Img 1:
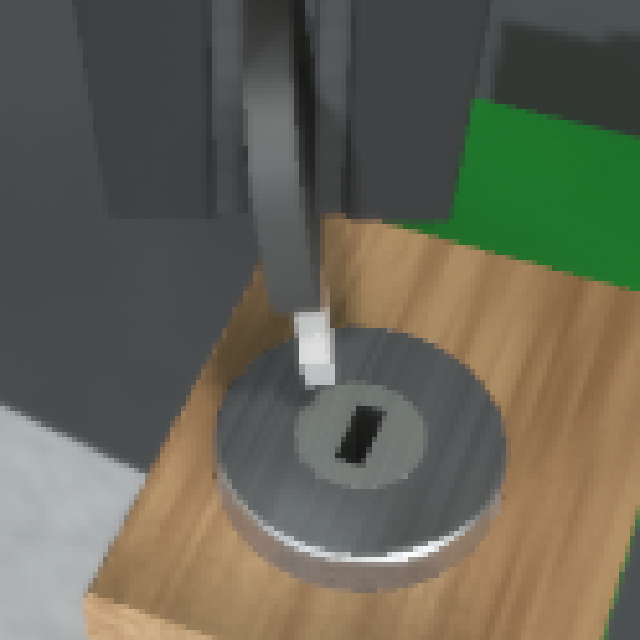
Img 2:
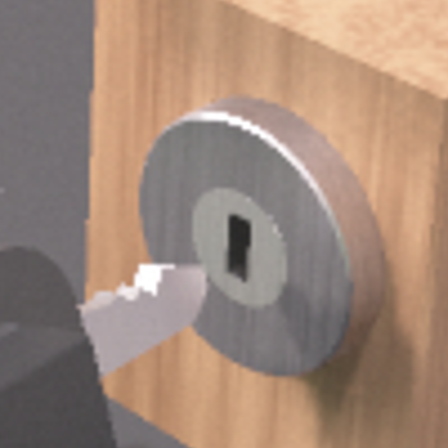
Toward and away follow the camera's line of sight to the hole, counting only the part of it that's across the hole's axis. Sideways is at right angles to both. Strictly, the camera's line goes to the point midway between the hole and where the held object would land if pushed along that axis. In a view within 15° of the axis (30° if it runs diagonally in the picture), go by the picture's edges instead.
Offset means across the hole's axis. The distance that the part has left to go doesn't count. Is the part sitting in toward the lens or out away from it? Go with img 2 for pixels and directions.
in
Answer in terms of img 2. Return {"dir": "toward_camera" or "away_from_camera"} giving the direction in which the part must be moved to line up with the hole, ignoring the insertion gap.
{"dir": "away_from_camera"}
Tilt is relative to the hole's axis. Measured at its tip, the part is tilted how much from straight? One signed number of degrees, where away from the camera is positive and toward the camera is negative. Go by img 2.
+7°
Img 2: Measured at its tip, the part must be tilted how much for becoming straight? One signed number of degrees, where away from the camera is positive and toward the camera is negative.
-7°
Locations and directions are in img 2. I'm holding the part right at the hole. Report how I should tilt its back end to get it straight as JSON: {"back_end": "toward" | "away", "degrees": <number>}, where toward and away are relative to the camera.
{"back_end": "away", "degrees": 7}
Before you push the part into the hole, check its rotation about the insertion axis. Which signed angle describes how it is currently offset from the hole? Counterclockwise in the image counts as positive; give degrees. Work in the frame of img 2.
+20°
